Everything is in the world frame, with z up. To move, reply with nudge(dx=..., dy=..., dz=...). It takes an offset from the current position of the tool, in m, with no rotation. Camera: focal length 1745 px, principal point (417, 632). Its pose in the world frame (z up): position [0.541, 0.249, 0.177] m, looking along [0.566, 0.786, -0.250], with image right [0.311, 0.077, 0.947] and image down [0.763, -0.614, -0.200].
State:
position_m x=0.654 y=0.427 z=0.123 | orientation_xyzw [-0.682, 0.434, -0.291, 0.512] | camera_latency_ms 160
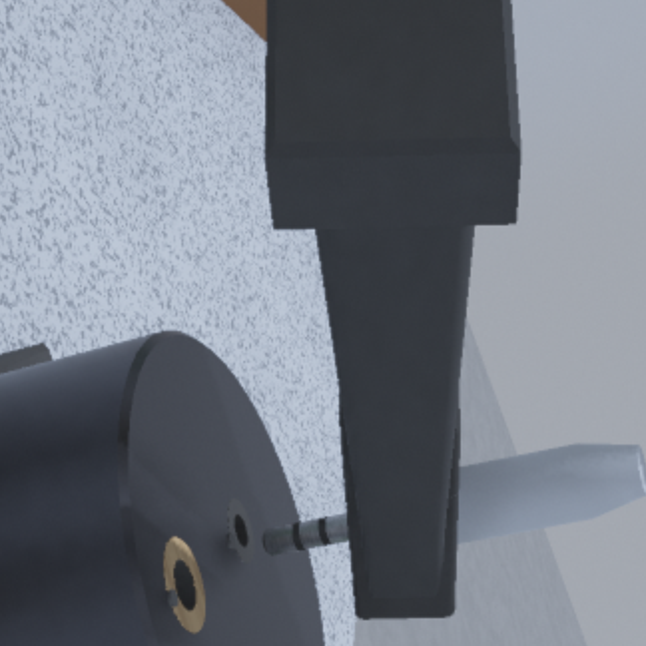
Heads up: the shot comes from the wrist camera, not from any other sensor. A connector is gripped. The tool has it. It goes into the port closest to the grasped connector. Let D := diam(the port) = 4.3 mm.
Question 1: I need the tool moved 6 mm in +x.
nudge(dx=0.006, dy=0.000, dz=0.000)
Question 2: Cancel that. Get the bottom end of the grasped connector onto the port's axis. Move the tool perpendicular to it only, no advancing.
nudge(dx=-0.003, dy=-0.001, dz=0.000)
